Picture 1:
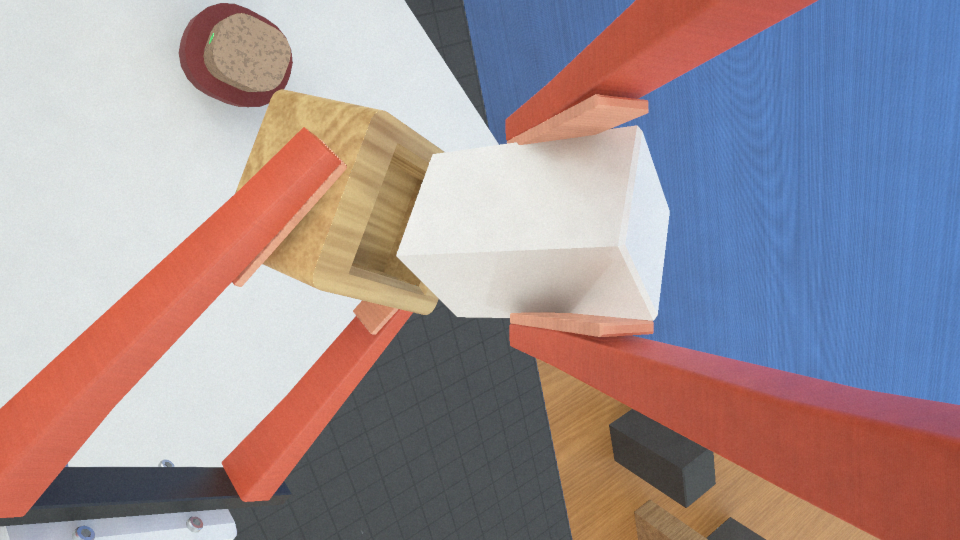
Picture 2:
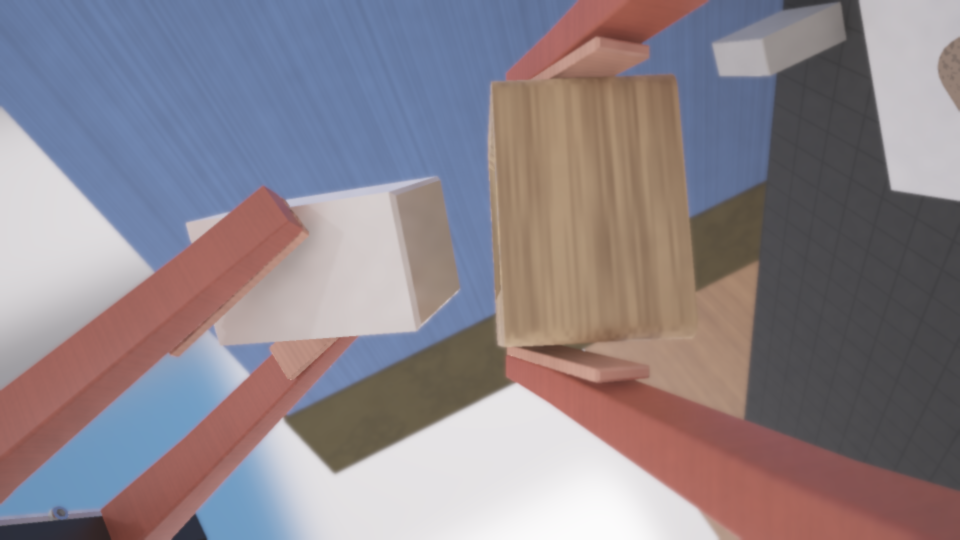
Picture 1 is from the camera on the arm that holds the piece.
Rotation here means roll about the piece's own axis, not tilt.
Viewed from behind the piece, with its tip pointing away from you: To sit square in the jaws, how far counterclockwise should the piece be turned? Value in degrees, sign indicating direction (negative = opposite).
31.2
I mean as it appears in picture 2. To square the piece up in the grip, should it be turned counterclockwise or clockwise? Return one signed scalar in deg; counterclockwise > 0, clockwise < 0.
-31.2
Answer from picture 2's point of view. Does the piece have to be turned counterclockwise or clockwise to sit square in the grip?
clockwise
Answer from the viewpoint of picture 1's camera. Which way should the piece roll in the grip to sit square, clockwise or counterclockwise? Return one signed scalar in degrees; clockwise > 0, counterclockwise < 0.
-31.2
